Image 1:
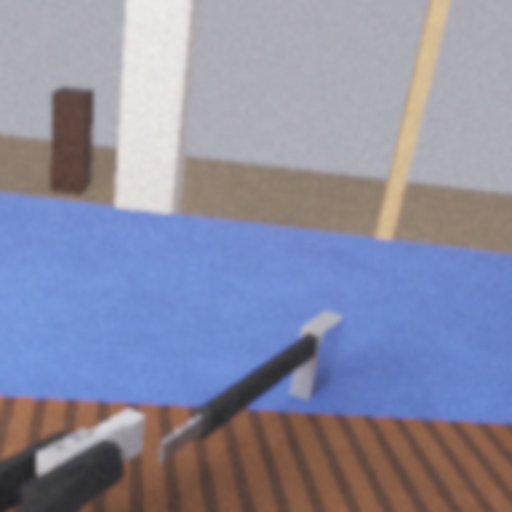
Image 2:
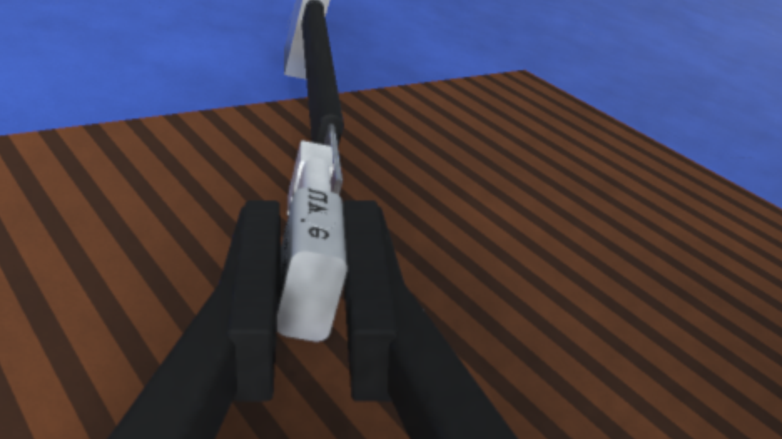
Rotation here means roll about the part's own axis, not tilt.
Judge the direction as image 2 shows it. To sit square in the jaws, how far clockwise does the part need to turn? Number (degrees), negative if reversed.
-12.5
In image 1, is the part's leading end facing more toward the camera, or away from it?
Away
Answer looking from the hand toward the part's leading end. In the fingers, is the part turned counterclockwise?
No
